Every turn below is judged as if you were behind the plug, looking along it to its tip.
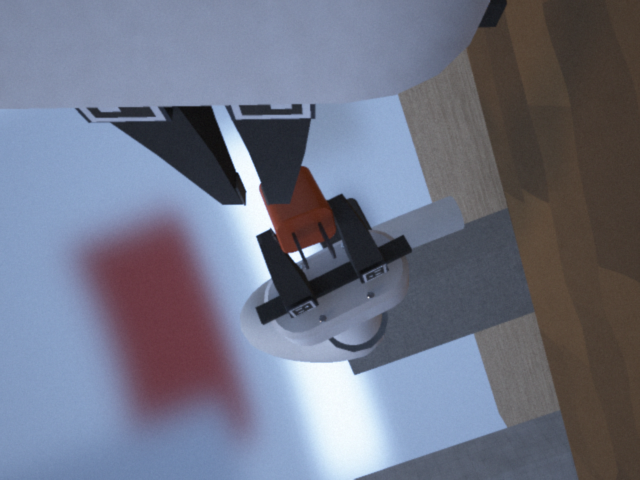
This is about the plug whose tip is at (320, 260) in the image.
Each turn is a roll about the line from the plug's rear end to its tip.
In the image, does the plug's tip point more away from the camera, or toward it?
toward
